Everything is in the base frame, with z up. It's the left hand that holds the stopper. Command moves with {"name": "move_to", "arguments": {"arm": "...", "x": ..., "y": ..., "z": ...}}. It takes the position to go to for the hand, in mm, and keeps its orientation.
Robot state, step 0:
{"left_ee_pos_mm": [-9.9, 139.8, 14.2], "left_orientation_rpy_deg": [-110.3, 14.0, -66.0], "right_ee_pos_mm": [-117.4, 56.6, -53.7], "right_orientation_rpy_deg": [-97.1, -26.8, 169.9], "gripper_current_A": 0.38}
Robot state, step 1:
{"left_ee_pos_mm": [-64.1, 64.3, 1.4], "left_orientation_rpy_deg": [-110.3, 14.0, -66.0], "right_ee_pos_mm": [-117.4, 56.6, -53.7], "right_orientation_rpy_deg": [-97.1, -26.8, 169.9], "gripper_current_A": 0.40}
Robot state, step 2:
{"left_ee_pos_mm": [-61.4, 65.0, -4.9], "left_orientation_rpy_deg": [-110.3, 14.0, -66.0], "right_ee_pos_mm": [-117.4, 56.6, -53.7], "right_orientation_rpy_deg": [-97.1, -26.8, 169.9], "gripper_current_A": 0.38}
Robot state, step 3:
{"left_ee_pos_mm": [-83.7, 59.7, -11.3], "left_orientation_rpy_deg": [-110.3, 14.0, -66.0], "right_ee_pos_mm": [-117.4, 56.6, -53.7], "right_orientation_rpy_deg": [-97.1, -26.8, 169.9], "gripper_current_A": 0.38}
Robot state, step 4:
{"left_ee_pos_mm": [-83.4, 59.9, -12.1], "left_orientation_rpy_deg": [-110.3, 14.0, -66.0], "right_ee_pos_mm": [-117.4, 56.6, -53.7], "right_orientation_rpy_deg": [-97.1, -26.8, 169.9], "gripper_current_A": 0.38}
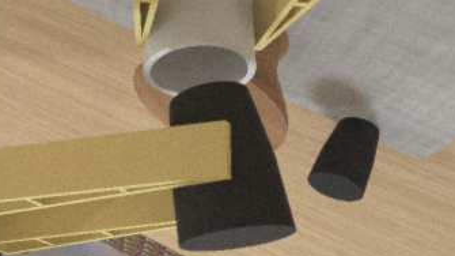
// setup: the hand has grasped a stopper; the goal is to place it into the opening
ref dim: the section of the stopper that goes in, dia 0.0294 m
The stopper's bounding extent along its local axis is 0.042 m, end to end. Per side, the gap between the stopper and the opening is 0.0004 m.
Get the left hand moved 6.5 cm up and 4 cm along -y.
{"name": "move_to", "arguments": {"arm": "left", "x": -83.4, "y": 19.9, "z": 52.9}}
